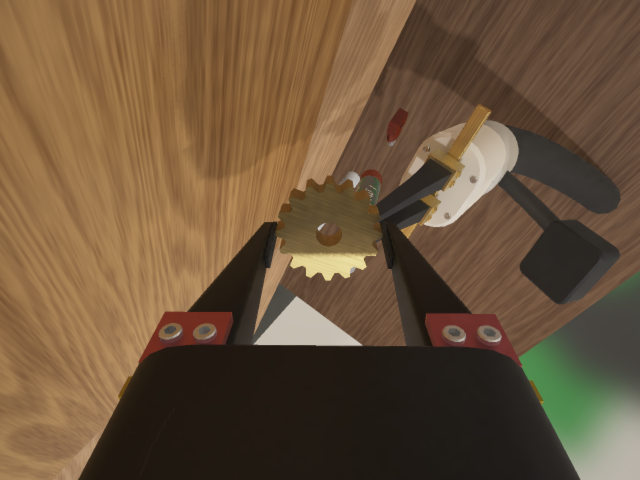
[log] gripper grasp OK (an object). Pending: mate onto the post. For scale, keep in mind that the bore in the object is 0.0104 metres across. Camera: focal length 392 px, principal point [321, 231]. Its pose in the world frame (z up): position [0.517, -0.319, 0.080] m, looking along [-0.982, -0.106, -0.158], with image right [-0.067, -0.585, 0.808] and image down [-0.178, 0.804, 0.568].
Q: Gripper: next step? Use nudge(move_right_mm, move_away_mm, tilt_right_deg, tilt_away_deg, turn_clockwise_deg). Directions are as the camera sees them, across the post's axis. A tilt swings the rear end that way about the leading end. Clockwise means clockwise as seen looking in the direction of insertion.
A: nudge(13.0, 25.2, -10, 13, 0)

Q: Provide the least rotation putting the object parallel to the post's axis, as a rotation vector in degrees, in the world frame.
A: [-8, 3, 14]

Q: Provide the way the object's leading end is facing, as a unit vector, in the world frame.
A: [-0.82, -0.44, -0.37]

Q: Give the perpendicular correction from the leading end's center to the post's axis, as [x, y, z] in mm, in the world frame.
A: [-18.9, 13.7, 16.1]
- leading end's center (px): [328, 224]
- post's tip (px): [344, 267]
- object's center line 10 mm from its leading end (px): [328, 234]
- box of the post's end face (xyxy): [337, 262, 351, 273]
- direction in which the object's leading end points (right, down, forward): [0.02, -0.42, 0.91]
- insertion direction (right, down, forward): [0.24, -0.56, 0.80]
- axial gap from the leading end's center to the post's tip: 6.2 mm
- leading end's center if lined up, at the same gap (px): [341, 276]
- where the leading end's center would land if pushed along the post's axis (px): [332, 216]
